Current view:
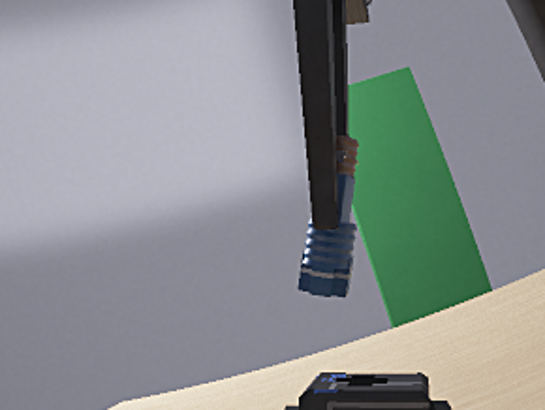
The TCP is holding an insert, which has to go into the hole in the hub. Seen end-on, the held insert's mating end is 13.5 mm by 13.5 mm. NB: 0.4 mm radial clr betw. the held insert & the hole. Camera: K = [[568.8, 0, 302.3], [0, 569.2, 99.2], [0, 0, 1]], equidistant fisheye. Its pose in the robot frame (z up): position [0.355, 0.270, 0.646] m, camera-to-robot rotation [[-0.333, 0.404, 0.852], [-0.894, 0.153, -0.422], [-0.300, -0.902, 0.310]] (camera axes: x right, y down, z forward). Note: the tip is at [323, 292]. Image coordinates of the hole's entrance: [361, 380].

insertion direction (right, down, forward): [0.00, 0.97, -0.25]
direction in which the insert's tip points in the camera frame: [-0.14, 0.97, -0.18]
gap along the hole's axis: 24.4 mm
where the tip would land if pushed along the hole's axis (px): [323, 377]
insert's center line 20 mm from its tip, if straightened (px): [323, 222]

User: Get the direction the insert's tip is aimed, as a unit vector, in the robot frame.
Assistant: [0.29, 0.35, -0.89]

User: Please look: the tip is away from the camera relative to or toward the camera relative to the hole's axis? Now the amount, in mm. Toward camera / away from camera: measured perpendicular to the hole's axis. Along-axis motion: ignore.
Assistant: Hard to tell from this view: somewhere between 3.0 mm toward and 7.0 mm away. A closer look or another angle would help.

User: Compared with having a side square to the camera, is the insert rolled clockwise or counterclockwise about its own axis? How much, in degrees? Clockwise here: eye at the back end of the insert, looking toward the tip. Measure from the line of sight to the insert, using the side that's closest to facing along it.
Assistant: 9 degrees clockwise

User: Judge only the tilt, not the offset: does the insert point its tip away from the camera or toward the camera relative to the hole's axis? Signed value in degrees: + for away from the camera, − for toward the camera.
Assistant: 4

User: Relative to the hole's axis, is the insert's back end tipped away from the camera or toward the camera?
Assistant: toward

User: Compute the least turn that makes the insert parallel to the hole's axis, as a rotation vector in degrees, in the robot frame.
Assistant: [-6, 7, 1]

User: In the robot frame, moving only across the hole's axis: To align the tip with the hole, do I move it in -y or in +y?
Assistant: -y
